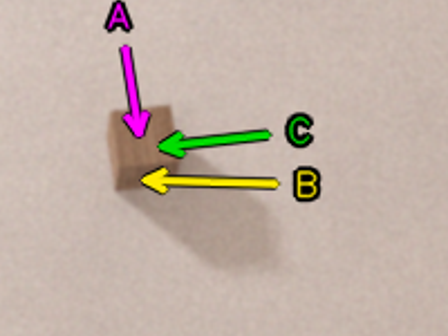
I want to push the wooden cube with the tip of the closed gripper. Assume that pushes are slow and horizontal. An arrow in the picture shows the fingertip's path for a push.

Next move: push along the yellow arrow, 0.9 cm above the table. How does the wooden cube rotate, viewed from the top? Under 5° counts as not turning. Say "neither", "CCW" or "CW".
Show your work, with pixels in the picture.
The push goes from (274, 183) to (146, 180).
In the picture, it goes mostly left.
The center of mass is at (142, 148).
The push's line passes below the center of mass.
Pushing left, below the center of mass, turns it clockwise.
Answer: CW
